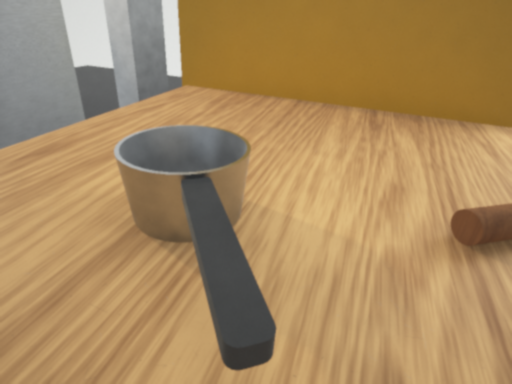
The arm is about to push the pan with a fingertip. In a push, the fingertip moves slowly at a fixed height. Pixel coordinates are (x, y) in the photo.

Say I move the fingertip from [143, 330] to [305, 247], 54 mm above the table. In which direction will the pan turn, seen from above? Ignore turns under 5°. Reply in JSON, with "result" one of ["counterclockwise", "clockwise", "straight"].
{"result": "counterclockwise"}
